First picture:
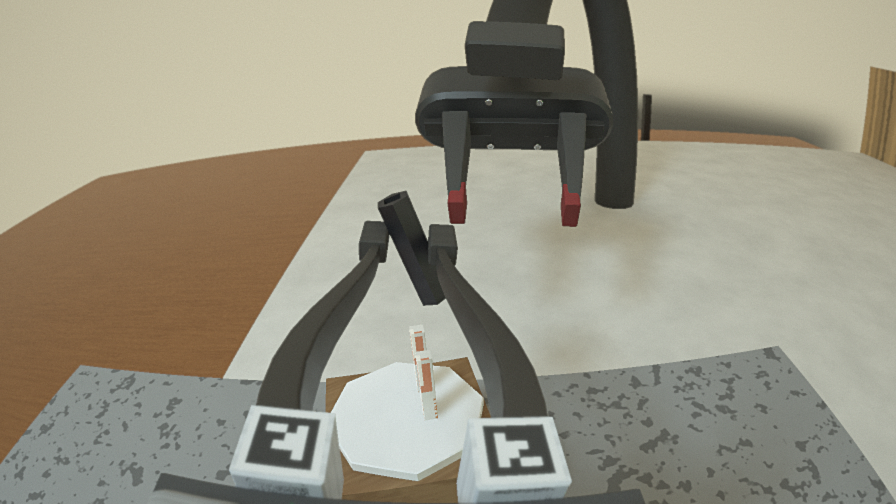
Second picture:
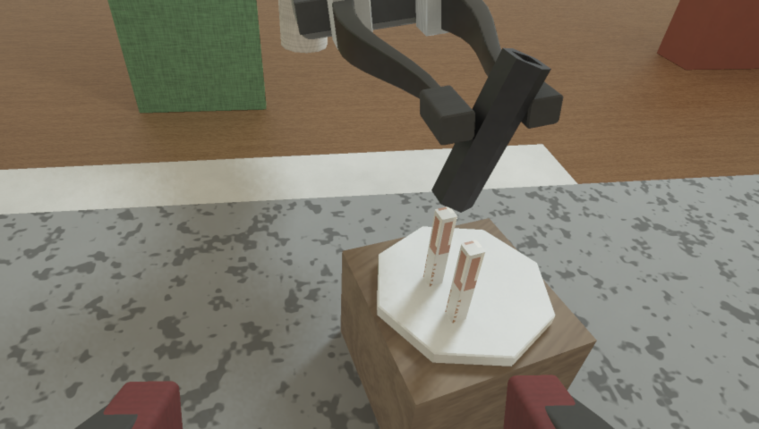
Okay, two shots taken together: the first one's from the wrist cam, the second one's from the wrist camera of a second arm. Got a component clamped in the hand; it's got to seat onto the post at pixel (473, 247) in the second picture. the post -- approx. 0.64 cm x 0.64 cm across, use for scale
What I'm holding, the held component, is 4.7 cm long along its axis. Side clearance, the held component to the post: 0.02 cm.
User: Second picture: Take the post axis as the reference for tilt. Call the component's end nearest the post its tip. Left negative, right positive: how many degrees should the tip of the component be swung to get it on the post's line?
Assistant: 14°
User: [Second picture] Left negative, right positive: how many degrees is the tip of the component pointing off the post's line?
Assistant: -14°
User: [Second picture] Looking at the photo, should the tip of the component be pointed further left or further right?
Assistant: It should be pointed further right.
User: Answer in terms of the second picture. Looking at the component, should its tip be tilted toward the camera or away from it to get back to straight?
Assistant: away
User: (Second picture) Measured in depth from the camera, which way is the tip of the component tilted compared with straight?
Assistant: Toward the camera
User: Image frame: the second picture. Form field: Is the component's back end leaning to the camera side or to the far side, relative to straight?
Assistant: The back end leans 9° to the far side.
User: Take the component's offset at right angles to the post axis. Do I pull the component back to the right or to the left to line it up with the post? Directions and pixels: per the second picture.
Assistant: right
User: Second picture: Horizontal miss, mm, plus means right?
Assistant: -10.5 mm
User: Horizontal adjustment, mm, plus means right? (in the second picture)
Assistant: 10.5 mm
